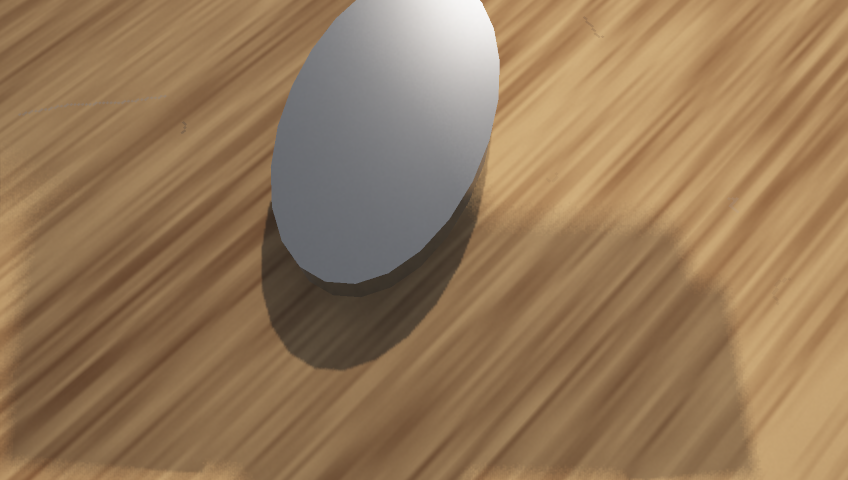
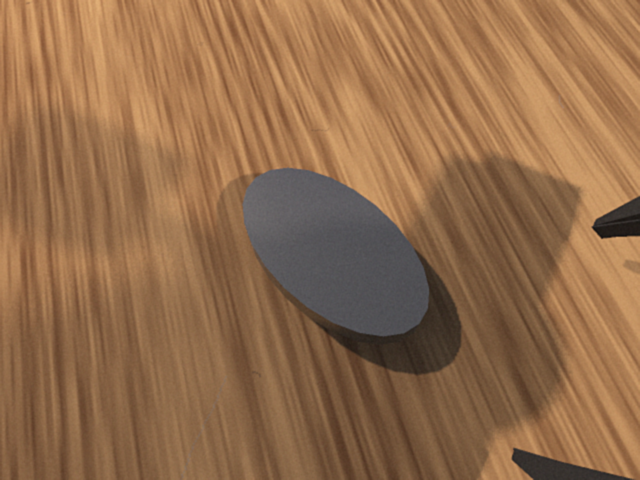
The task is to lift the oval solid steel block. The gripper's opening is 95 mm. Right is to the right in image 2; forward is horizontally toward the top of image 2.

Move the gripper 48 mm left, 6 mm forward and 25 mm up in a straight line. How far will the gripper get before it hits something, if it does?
All the way
